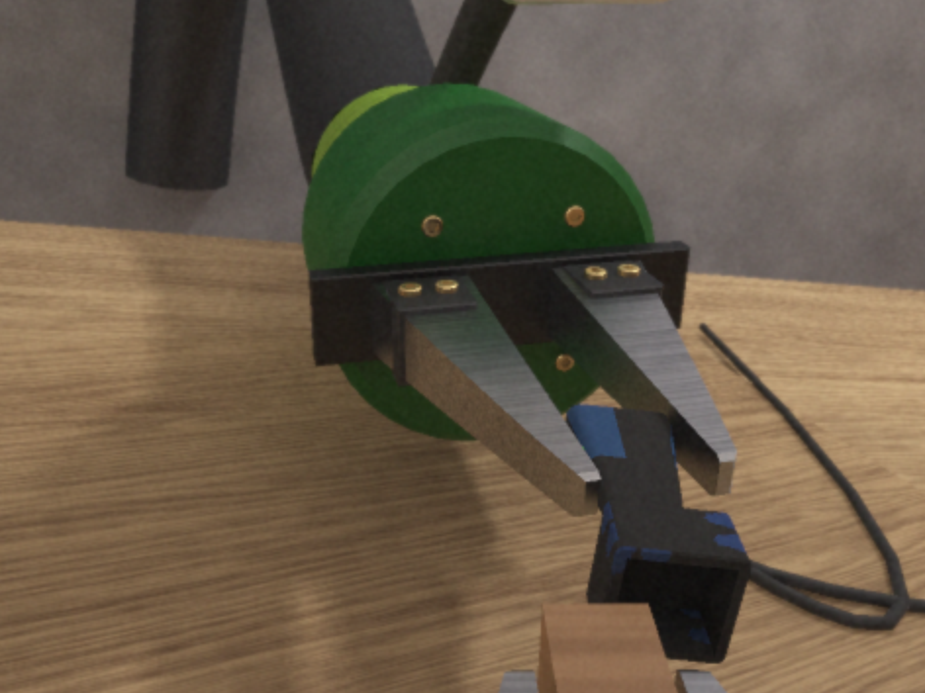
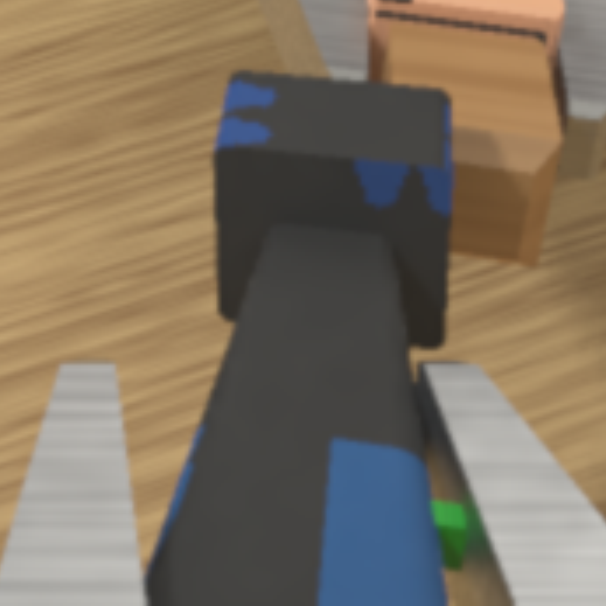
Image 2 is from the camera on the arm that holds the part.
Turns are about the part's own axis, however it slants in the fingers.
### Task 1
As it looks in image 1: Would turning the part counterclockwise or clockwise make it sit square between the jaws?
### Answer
counterclockwise

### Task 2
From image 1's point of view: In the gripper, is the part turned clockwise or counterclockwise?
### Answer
clockwise

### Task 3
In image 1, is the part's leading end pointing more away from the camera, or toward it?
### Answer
toward

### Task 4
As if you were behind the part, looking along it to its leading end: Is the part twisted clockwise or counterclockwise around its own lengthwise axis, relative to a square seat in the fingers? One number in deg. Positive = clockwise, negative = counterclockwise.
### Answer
-5.5
